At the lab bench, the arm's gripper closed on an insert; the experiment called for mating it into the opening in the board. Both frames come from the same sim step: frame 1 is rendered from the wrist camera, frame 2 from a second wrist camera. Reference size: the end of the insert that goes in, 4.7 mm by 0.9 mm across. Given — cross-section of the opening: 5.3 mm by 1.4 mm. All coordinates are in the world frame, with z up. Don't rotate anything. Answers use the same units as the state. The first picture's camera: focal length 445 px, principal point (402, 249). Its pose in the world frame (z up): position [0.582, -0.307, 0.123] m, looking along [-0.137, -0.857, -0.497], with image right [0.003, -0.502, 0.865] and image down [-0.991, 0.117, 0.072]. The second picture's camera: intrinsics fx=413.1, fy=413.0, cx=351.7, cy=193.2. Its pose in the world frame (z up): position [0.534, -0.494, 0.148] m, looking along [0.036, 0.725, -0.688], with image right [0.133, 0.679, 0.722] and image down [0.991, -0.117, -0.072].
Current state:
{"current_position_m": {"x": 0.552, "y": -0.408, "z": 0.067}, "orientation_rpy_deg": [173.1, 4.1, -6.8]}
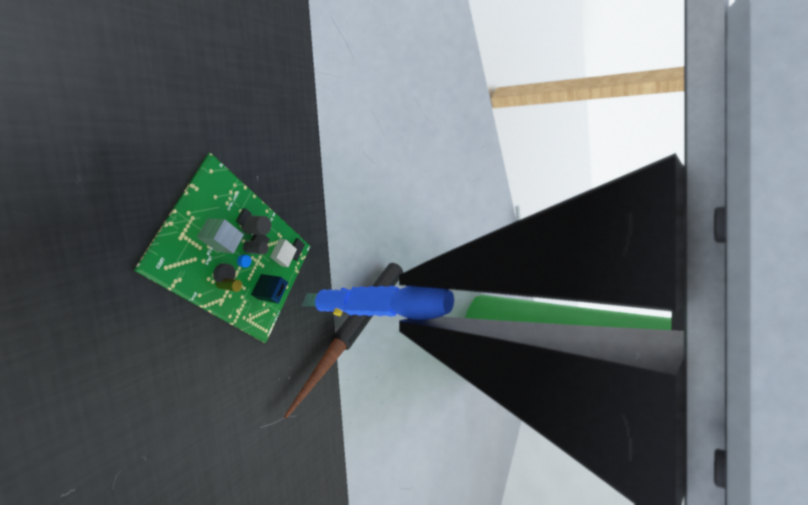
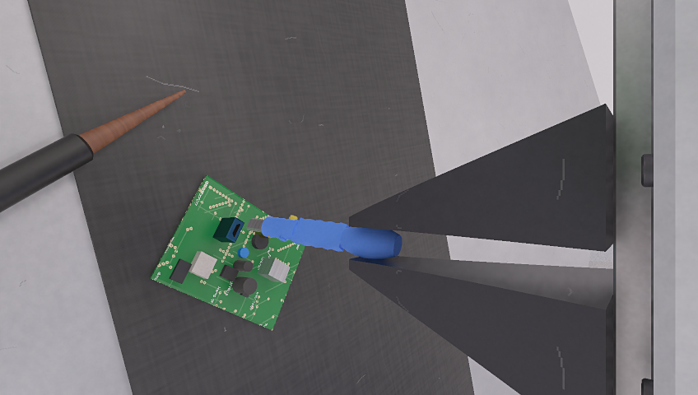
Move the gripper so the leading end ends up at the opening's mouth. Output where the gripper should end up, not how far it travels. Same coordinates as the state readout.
{"x": 0.554, "y": -0.407, "z": 0.057}
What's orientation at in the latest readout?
[173.1, 4.1, -6.8]
